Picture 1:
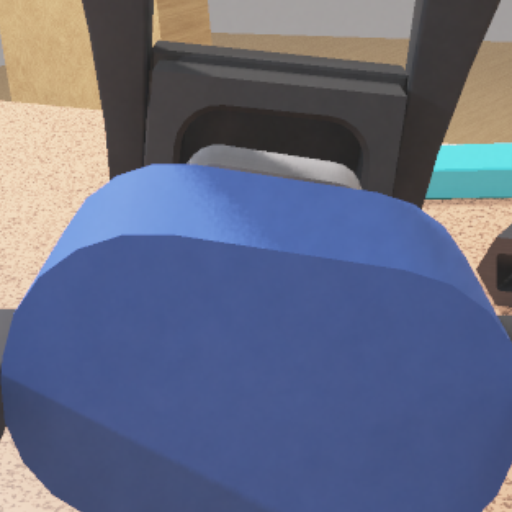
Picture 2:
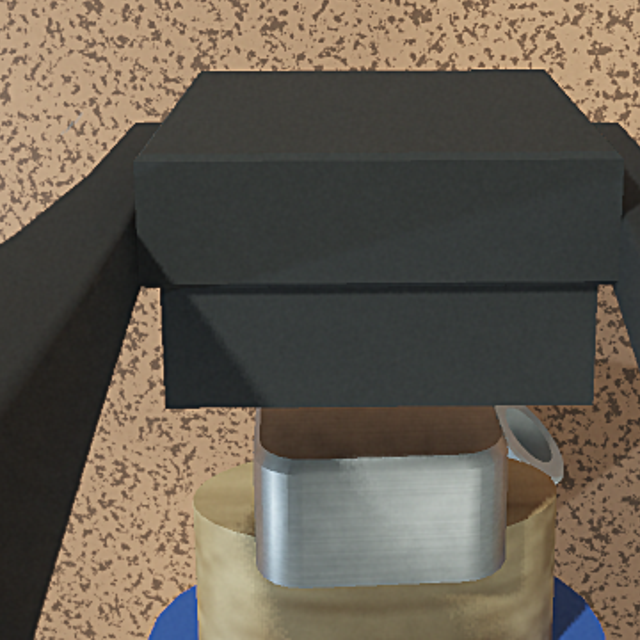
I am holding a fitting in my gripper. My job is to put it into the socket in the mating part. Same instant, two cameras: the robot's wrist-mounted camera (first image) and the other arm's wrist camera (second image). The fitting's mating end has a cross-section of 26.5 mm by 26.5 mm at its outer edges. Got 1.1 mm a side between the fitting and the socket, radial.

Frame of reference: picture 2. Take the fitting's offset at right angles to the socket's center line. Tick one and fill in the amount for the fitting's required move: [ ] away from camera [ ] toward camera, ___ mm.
Toward camera, 2.1 mm
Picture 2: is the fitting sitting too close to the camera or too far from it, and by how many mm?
too far from the camera, 2.1 mm
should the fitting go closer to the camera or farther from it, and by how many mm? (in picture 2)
closer to the camera, 2.1 mm
